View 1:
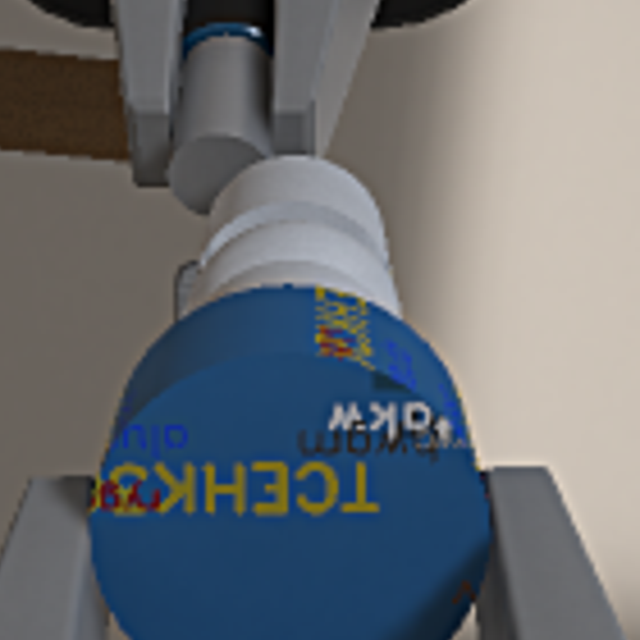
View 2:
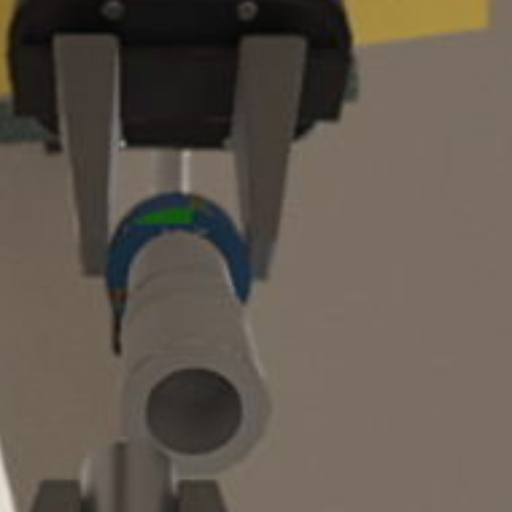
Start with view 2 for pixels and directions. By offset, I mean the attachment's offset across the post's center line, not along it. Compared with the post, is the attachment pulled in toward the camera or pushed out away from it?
Pulled in
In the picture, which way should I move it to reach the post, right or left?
left
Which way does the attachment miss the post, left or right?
right
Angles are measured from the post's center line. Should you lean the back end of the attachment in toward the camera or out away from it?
toward
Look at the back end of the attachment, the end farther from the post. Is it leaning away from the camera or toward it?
Away
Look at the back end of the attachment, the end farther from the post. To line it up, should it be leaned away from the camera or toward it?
Toward it
